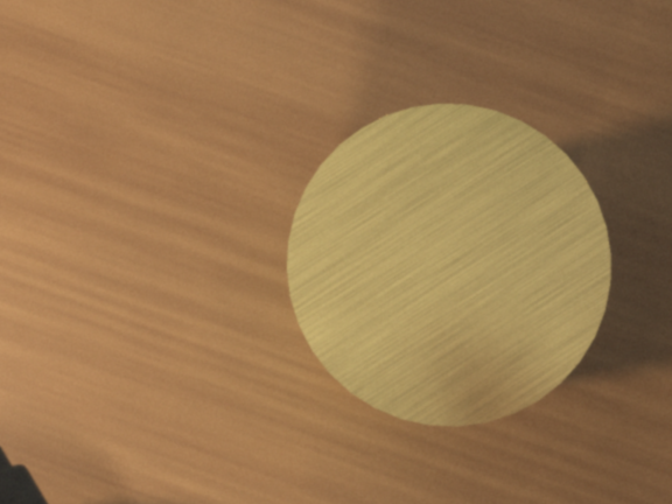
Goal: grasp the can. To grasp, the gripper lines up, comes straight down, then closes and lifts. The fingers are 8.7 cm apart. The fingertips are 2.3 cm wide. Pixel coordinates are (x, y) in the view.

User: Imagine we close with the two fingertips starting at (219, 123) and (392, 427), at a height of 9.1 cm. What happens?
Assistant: A finger hits the can on the way in.
